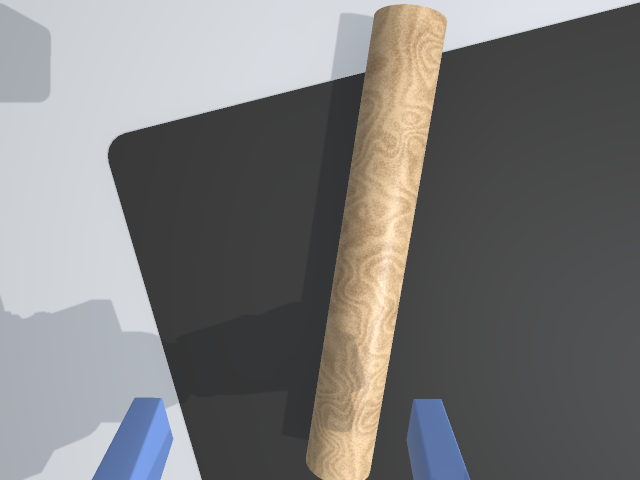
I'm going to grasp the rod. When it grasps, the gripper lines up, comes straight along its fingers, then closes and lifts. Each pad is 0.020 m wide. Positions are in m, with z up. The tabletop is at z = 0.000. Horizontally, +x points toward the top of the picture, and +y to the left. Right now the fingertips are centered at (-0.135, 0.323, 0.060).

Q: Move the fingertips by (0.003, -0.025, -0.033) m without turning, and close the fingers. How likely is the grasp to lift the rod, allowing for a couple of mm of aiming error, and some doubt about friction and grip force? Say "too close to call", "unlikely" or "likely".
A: unlikely

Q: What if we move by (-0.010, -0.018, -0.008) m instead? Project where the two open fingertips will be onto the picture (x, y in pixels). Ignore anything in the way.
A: (231, 437) and (458, 438)
